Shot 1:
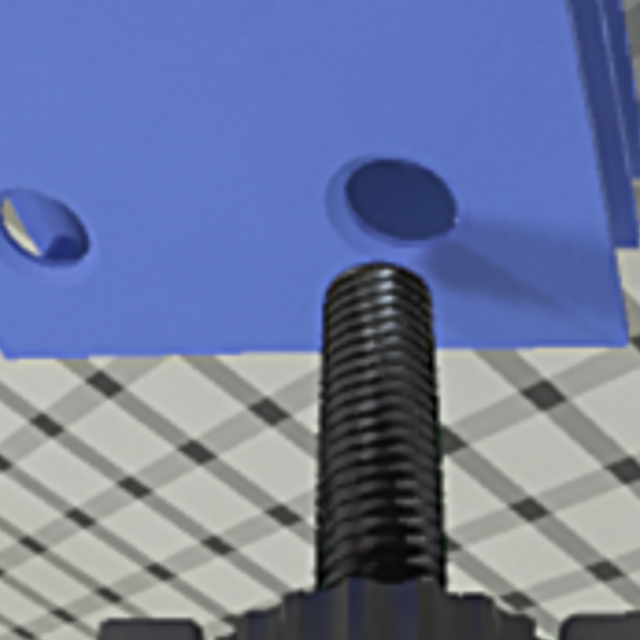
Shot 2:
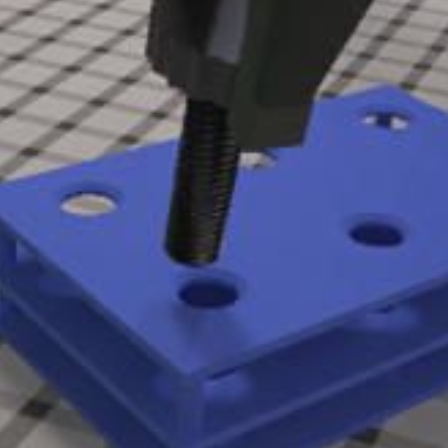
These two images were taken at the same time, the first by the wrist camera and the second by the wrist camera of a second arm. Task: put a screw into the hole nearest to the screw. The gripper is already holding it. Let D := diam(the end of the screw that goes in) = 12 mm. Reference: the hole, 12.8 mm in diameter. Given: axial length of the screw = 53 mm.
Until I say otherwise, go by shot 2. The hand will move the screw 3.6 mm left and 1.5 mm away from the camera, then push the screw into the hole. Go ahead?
No. That move goes the wrong way. Swing the screw's rear end 7° left and 12° away from the camera, pivoting on its tip. Move the screw 3.6 mm right and 1.5 mm away from the camera. Then guide it straight in.
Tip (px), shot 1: [377, 300]
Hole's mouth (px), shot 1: [397, 212]
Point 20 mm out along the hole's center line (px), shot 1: [352, 344]
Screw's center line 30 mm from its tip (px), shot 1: [380, 532]
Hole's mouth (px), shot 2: [208, 287]
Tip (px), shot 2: [191, 249]
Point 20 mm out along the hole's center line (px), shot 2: [212, 200]
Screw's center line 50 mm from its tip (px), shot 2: [231, 32]
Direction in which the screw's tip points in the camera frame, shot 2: [-0.17, 0.72, 0.67]
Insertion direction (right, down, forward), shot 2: [-0.06, 0.86, 0.51]
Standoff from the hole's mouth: 9.7 mm
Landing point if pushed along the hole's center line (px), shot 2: [190, 290]
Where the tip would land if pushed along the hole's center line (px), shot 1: [397, 239]

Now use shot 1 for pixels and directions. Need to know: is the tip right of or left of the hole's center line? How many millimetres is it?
Right, 1.0 mm

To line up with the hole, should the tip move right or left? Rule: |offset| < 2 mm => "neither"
neither
